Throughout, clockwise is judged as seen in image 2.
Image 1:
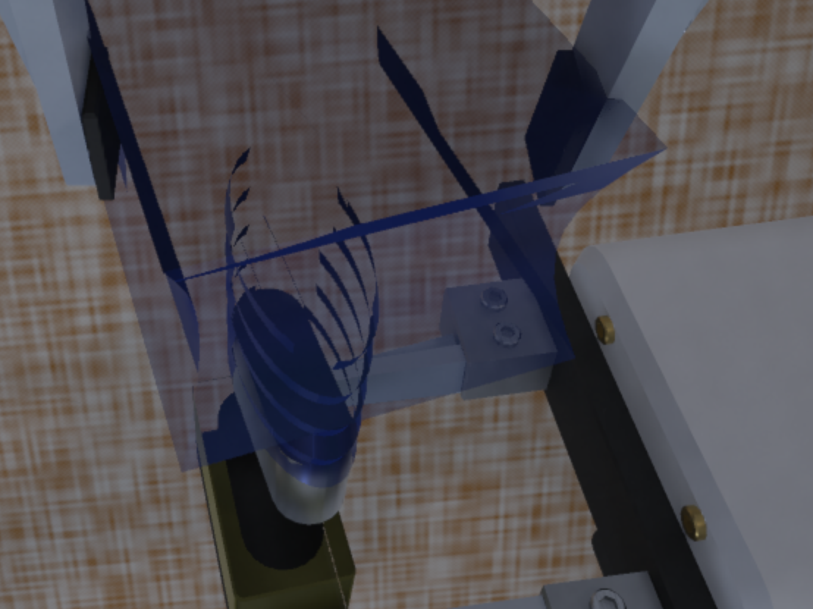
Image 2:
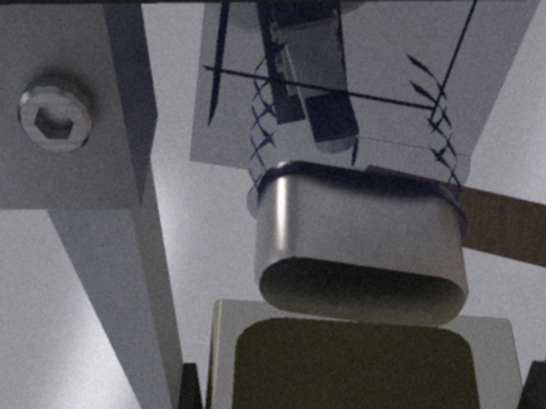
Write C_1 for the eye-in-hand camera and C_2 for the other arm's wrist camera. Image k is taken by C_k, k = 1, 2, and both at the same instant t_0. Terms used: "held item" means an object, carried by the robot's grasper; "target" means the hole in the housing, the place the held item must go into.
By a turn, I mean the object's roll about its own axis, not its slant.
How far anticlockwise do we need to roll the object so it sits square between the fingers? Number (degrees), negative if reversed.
19

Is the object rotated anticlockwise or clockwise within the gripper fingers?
Clockwise
